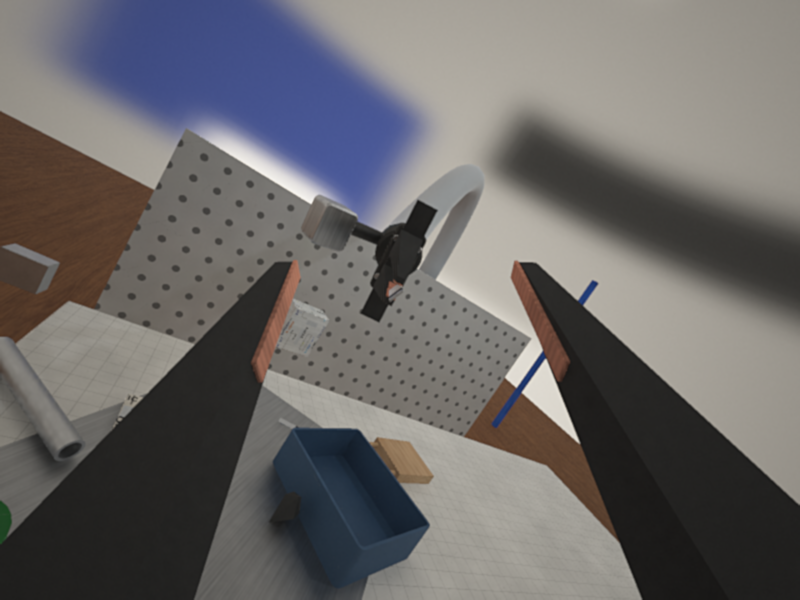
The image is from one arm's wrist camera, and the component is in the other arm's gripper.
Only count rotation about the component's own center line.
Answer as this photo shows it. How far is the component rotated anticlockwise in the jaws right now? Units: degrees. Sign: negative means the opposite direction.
-26
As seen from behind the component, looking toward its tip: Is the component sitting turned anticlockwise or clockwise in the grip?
anticlockwise
